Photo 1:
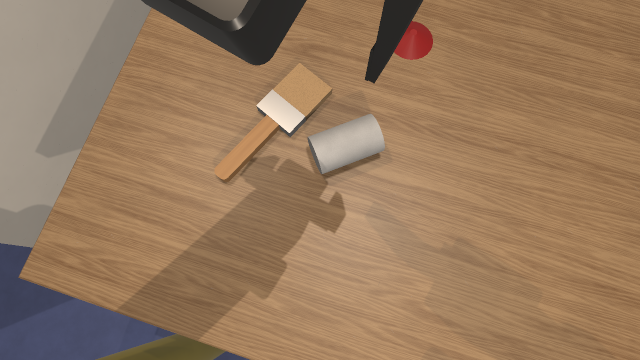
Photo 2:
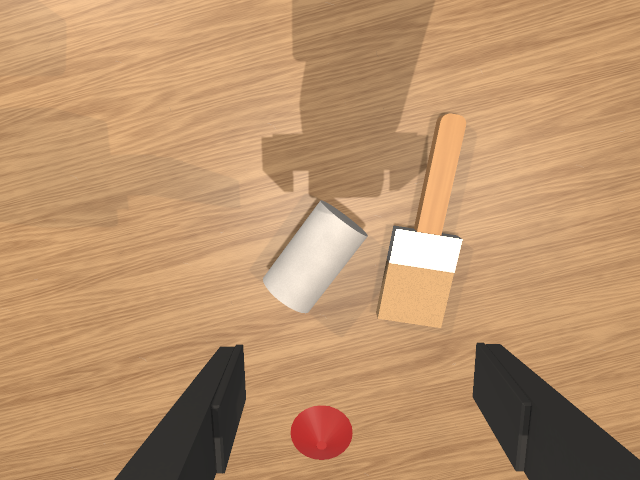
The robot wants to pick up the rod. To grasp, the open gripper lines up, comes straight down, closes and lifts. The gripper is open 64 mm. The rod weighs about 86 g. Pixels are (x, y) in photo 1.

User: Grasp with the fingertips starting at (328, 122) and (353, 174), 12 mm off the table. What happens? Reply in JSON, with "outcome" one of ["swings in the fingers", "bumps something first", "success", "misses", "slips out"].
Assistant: {"outcome": "success"}
